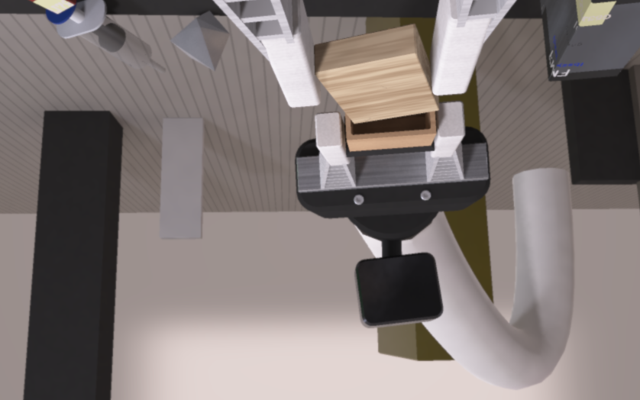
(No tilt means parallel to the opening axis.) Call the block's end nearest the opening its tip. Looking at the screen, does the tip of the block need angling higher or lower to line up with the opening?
Higher
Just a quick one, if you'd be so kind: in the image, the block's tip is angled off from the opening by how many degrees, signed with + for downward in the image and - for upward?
+9°
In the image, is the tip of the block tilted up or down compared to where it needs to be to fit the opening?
down
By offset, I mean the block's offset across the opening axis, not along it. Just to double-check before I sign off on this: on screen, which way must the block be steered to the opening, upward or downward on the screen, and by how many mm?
Upward, 0.6 mm
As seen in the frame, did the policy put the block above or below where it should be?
Below
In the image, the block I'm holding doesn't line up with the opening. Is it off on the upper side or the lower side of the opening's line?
lower
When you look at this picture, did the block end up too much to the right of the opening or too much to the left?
right
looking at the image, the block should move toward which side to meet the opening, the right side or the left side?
the left side
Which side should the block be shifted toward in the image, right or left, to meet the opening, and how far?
Left, 1.1 mm
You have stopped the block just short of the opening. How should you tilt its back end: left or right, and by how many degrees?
Right, 14°
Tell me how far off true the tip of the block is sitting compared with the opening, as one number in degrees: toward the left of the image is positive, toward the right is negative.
-14°
